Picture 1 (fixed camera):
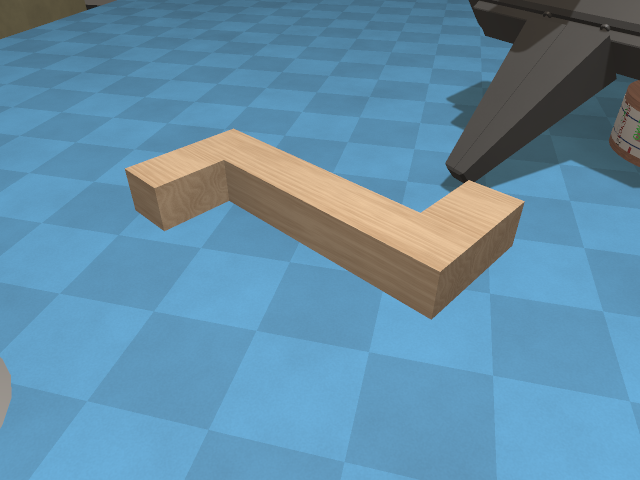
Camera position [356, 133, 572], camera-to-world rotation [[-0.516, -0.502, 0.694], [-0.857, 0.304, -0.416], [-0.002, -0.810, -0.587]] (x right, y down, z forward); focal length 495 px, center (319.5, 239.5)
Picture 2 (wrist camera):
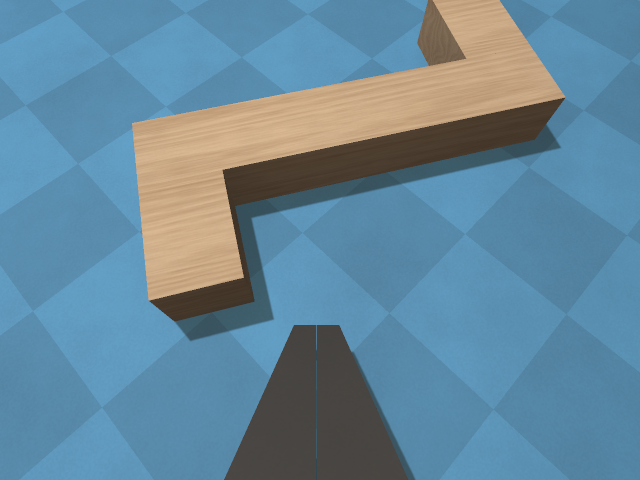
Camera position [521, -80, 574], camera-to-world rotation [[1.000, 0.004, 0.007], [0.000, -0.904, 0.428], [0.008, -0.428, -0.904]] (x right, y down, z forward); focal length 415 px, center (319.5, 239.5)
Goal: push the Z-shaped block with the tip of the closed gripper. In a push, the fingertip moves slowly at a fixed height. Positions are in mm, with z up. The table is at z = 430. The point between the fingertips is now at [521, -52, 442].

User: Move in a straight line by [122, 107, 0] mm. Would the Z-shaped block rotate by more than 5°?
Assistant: No

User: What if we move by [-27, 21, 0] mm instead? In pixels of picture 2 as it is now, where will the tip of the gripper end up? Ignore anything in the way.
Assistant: [236, 274]

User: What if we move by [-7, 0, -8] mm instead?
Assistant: [296, 342]

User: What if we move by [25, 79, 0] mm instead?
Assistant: [380, 136]

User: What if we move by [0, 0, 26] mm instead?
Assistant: [316, 315]

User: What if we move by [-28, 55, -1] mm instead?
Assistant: [240, 189]

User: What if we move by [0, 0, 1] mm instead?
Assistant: [316, 337]

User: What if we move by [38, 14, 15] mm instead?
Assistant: [445, 278]
